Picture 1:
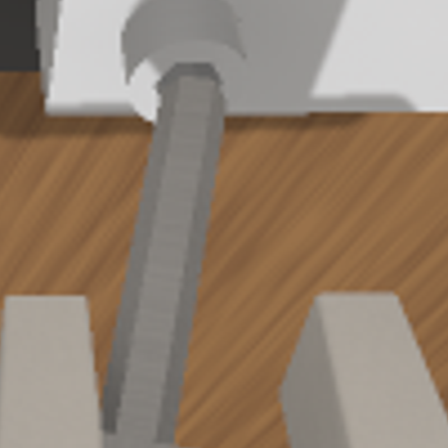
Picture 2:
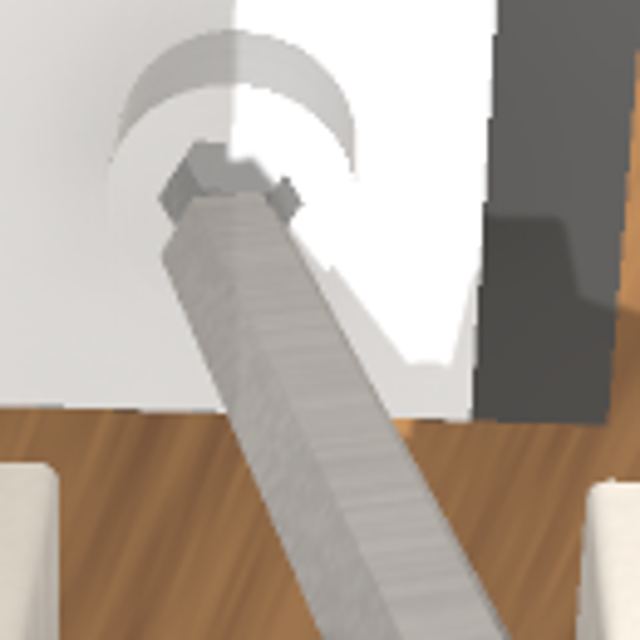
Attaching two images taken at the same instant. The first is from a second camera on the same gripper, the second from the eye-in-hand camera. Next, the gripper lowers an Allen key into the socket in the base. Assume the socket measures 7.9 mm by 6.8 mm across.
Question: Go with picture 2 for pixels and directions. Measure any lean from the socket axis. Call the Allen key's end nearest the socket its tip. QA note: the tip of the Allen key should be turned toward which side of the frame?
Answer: Right
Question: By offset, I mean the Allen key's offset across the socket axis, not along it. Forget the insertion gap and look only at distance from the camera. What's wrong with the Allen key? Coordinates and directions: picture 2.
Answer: Too far from the camera.
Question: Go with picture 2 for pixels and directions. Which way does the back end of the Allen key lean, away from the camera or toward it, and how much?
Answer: Toward the camera, 3 degrees.
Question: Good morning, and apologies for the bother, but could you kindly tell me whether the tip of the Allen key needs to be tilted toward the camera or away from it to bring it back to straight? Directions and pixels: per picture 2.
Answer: Toward
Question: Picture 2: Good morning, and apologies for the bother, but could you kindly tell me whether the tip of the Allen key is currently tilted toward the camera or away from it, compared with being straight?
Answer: Away
